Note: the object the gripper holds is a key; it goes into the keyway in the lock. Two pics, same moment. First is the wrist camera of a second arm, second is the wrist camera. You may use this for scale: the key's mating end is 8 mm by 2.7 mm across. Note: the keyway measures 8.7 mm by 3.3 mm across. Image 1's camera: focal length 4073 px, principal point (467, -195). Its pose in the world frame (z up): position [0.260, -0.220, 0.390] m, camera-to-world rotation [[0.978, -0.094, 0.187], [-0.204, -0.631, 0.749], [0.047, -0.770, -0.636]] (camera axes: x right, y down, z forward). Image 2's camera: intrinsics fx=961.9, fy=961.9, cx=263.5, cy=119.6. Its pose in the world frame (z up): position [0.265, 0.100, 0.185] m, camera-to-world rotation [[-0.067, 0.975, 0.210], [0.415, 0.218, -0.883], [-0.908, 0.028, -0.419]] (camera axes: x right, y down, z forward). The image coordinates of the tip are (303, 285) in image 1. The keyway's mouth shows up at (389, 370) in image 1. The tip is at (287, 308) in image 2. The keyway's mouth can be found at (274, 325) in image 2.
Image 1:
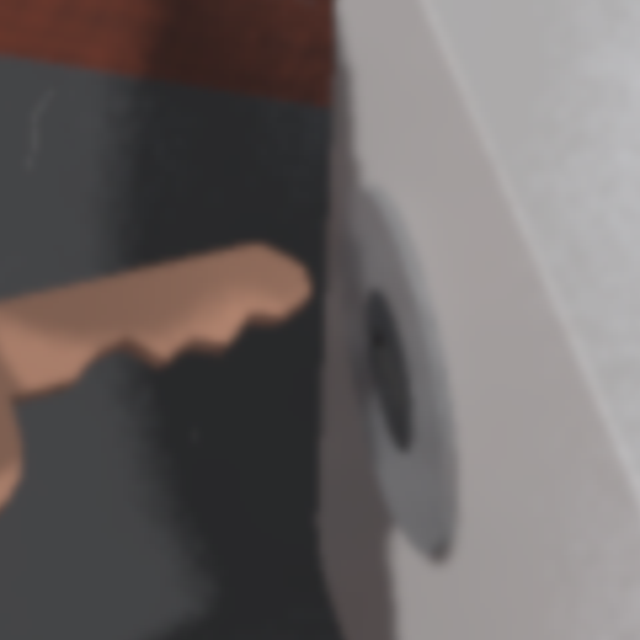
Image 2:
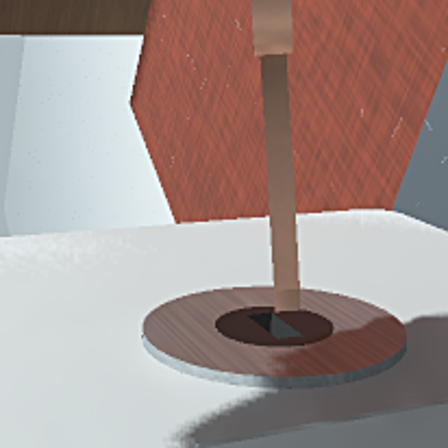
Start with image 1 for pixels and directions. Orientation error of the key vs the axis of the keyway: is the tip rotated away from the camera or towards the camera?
away
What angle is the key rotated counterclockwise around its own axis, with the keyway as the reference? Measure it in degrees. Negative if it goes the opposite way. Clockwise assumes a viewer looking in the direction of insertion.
-25
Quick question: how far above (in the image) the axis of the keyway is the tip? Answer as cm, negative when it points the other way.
0.8
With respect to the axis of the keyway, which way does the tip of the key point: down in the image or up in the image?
up
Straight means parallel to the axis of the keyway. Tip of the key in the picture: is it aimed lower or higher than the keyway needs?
higher
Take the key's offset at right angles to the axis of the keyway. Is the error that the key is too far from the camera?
Yes
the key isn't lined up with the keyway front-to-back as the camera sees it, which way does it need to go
forward, toward the camera
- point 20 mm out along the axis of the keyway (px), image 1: (156, 416)
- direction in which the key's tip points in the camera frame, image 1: [0.92, -0.17, 0.36]
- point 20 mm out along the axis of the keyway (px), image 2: (279, 158)
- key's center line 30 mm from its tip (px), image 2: (271, 29)
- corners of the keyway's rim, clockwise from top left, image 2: (246, 315), (271, 312), (303, 335), (277, 339)
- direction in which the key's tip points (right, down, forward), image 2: [0.06, 1.00, 0.06]
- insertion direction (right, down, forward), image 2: [-0.03, 0.99, 0.13]
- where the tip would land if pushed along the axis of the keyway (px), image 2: (286, 354)
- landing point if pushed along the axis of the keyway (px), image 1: (362, 274)
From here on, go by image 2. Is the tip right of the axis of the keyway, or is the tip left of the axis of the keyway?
right
